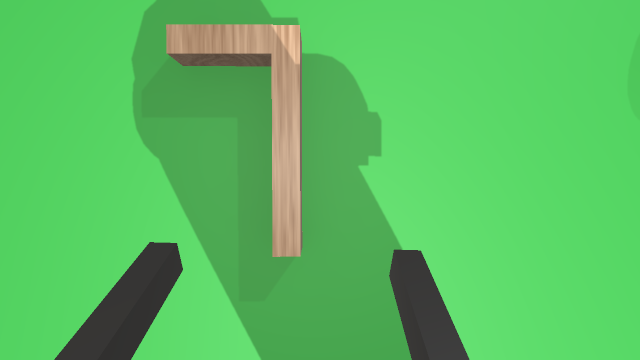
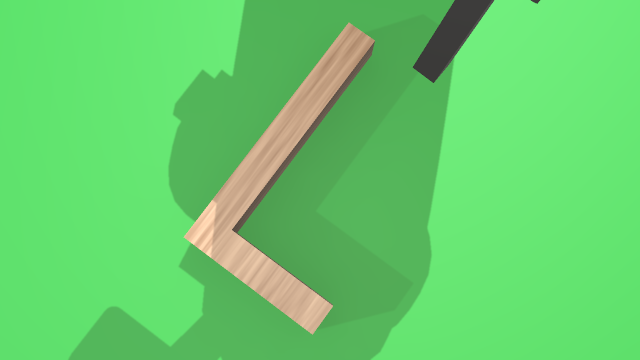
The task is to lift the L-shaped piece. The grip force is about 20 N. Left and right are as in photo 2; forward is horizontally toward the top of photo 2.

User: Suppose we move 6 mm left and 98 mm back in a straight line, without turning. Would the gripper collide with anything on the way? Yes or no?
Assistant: No
